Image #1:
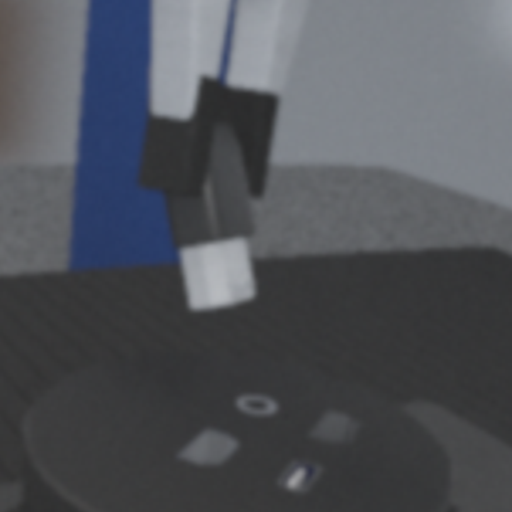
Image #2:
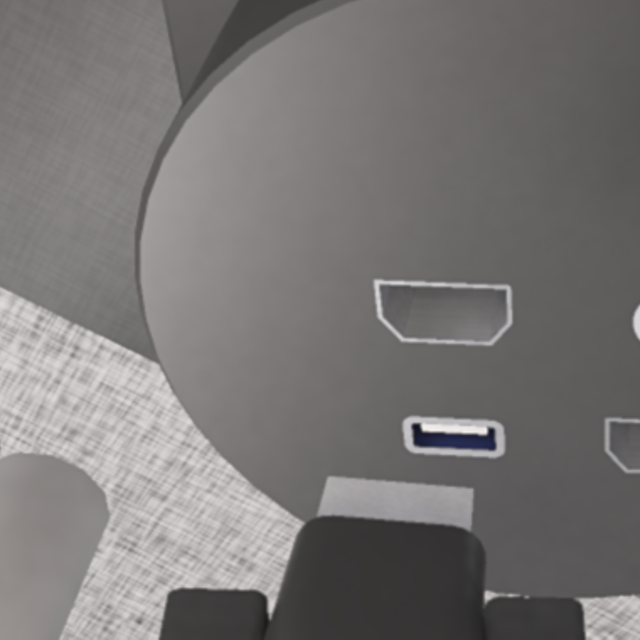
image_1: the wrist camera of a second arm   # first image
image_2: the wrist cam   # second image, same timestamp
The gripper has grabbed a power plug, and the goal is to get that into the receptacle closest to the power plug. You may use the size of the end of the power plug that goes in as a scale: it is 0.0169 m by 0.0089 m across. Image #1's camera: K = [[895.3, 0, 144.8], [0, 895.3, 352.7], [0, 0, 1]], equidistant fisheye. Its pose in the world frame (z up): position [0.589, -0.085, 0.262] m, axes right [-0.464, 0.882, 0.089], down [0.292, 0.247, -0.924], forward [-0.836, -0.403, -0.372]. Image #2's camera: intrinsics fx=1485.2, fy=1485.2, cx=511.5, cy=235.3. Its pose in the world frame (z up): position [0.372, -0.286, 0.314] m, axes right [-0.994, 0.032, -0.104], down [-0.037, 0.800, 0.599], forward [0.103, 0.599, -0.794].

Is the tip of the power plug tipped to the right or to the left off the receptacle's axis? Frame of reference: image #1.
right
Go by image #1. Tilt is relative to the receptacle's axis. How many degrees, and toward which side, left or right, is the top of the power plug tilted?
17 degrees, left
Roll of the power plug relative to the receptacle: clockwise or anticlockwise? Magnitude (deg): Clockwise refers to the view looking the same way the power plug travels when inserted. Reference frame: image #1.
clockwise, 6°
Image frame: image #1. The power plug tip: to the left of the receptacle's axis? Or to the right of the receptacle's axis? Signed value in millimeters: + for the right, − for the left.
-1.0
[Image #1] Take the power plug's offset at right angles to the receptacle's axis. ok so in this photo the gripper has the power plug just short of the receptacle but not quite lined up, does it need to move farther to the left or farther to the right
farther to the right
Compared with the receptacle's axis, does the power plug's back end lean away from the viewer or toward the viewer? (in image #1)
away
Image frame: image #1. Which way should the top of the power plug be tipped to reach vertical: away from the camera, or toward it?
toward
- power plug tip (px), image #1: [226, 301]
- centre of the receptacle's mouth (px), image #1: [211, 448]
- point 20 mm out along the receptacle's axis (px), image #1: [221, 375]
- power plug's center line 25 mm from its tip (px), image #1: [207, 196]
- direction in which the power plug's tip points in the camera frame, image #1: [0.18, 0.98, 0.11]
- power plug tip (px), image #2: [398, 516]
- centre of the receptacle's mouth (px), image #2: [444, 313]
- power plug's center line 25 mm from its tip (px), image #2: [379, 629]
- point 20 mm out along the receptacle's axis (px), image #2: [422, 413]
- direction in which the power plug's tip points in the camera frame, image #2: [0.00, -0.28, 0.96]
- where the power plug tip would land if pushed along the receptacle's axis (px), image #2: [444, 307]
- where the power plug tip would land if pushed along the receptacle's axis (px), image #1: [207, 446]
